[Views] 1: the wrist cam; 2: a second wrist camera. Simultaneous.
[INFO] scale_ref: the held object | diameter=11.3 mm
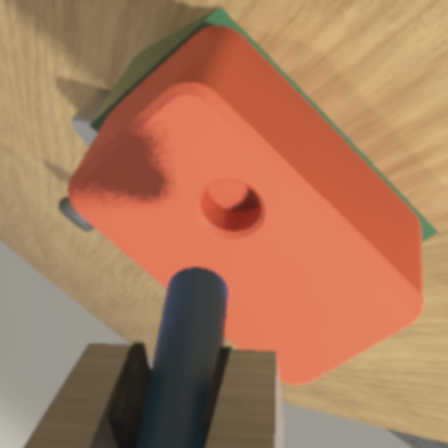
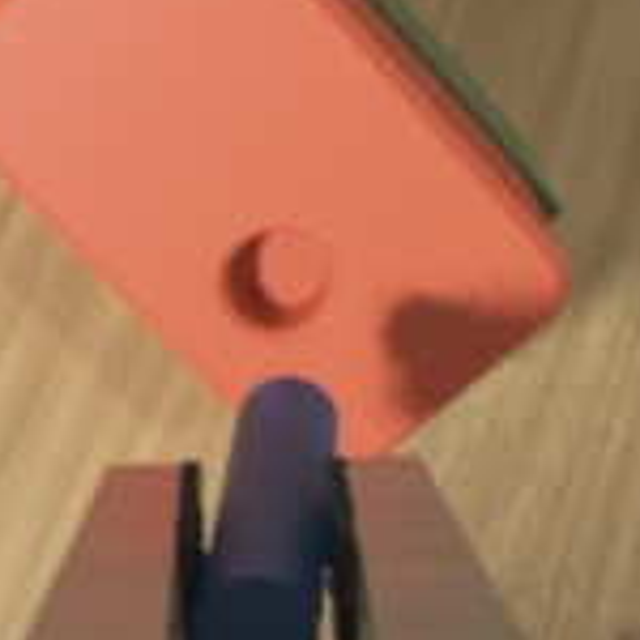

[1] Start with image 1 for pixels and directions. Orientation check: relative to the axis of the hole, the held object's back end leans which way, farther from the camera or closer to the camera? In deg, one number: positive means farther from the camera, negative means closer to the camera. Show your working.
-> If it were straight, the held object would be seen about 41° from end-on
It's seen about 40° from end-on
Its back end leans 41 - 40 = 1° closer to the camera, so its tip points farther from the camera
=> -1

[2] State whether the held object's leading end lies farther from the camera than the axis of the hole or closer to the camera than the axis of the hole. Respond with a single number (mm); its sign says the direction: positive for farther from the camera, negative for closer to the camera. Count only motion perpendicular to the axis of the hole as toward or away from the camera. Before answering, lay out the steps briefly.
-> Image 1: tip at (198, 291), hole at (229, 209)
Image 2: tip at (288, 422), hole at (278, 285)
Let g be the gap along the axis, d the offset away from image 1's camera, and s the offset to the right in image 1
s ≈ -1.4 mm
In image 1 it looks 15.9 mm out along the axis: 0.58 g + 0.81 d + 0.01 s = 15.9
In image 2 it looks 15.1 mm out along the axis: 0.36 g - 0.87 d - 0.34 s = 15.1
Solving: g = 32.3 mm, d = -3.5 mm
=> -3.5

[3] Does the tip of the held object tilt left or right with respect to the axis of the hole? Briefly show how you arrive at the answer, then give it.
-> Tip at (198, 291)
30 mm back along its center line: (180, 413)
If it were straight, that would be at (162, 413)
The difference has a component of 16.7 px right
At about 6.45 px/mm, that's 16.7 / 6.45 = 2.6 mm
Its back end leans asin(2.6 / 30) = 5° that way, so its tip points left
=> Left
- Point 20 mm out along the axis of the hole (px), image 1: (213, 266)
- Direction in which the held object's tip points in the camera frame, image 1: [-0.05, -0.60, 0.80]
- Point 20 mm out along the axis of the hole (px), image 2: (282, 347)
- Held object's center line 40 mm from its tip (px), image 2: (259, 613)
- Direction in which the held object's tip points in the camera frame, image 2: [0.06, -0.28, 0.96]
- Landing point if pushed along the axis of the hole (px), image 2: (280, 312)
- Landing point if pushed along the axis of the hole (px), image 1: (227, 194)

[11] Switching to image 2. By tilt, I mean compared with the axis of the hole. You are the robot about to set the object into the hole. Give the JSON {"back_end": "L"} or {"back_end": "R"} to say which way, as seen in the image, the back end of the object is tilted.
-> {"back_end": "L"}
